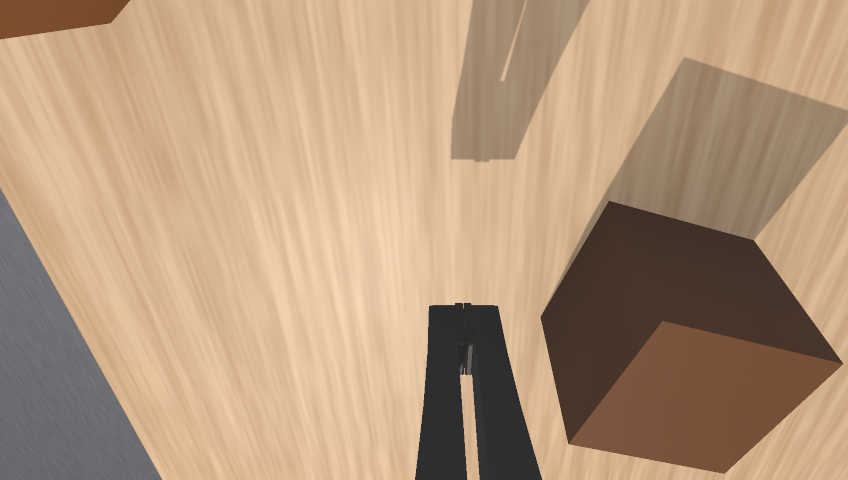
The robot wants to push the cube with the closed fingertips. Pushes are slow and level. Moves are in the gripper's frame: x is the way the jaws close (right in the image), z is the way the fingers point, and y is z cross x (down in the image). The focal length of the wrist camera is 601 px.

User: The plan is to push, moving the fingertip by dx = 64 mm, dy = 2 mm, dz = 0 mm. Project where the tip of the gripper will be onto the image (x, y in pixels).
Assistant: (706, 322)

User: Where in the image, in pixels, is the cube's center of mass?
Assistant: (666, 336)

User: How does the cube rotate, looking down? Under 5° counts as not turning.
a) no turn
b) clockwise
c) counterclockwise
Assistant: b
